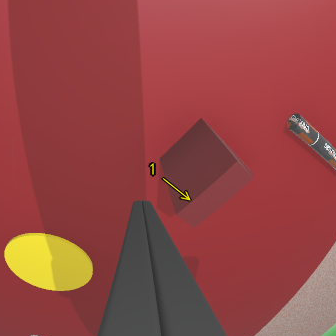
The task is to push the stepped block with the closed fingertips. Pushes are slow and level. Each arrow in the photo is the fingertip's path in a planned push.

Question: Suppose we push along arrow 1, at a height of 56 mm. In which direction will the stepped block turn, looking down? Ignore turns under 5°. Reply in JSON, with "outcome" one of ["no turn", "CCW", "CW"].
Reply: {"outcome": "CCW"}
